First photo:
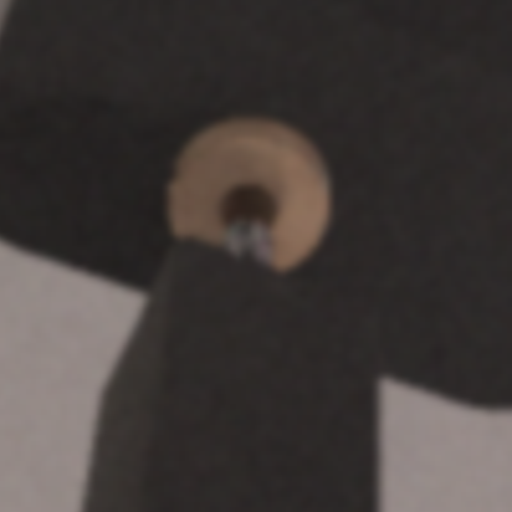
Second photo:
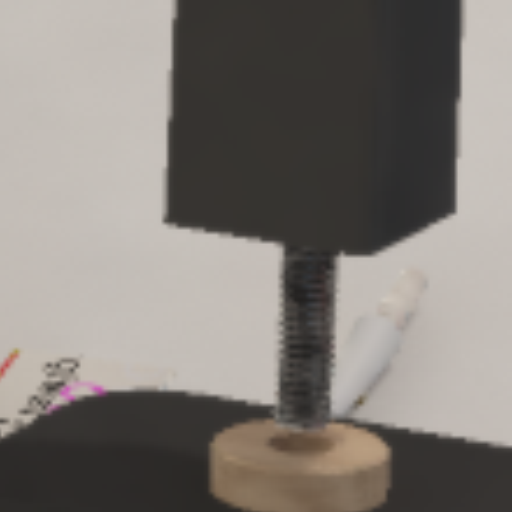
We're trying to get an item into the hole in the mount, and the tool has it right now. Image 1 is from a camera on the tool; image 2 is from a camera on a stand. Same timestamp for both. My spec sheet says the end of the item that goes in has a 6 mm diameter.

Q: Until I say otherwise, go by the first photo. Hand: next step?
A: Shift the item 2.4 mm toward the viewer. Then slide it straight in.
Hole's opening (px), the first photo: [248, 210]
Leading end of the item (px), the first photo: [248, 242]
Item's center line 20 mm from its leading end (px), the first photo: [239, 349]
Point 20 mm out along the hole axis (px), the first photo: [240, 312]
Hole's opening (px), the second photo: [301, 444]
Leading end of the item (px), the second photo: [302, 423]
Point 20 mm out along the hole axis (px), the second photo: [309, 253]
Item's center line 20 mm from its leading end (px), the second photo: [310, 230]
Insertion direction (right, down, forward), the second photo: [-0.06, 0.93, 0.37]
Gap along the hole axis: 2.9 mm
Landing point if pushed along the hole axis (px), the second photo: [301, 451]
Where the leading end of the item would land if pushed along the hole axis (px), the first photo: [249, 228]
